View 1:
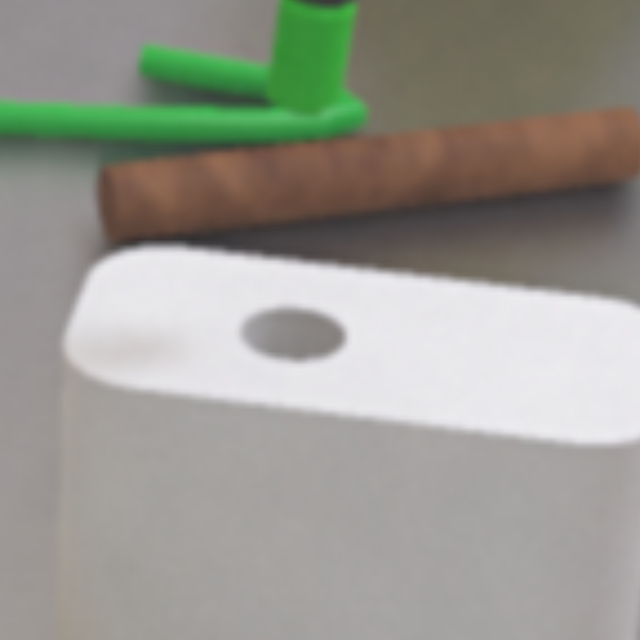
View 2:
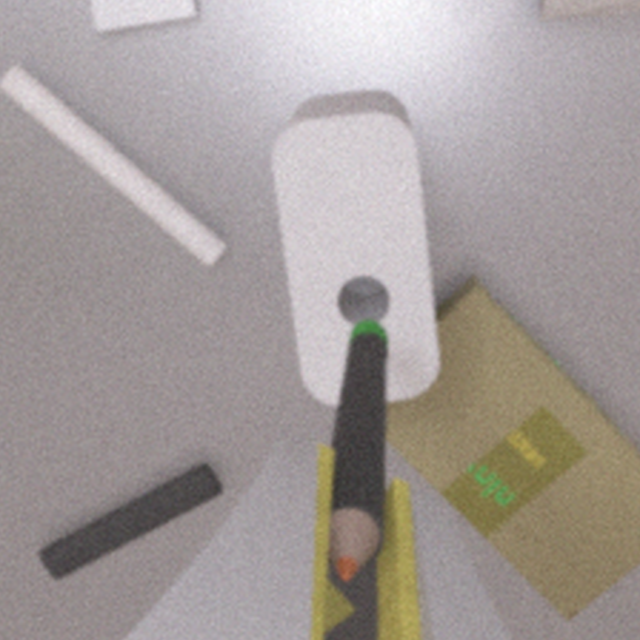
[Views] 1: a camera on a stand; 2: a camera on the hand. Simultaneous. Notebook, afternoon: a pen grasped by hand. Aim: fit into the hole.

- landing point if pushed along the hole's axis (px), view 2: (369, 303)
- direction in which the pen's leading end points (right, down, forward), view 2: [0.02, -0.19, 0.98]
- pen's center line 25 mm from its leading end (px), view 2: (365, 369)
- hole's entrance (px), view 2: (363, 301)

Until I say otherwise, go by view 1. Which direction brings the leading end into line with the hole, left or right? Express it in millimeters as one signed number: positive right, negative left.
0.7

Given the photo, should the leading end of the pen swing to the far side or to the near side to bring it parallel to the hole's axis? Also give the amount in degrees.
0°
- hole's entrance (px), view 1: (293, 334)
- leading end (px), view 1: (301, 104)
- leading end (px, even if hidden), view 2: (368, 337)

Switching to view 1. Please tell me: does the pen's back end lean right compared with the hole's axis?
yes
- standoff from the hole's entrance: 24.4 mm
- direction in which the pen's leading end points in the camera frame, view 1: [-0.12, 0.76, 0.64]

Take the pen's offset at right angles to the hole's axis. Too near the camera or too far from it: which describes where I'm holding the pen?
Too near the camera.

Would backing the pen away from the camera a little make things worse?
No
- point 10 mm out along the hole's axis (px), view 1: (299, 240)
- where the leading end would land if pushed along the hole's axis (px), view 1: (285, 338)
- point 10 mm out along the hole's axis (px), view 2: (363, 314)
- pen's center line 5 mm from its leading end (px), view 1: (309, 53)

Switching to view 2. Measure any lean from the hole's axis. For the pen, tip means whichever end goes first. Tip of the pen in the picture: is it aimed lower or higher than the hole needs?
lower

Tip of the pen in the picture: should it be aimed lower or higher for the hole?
higher
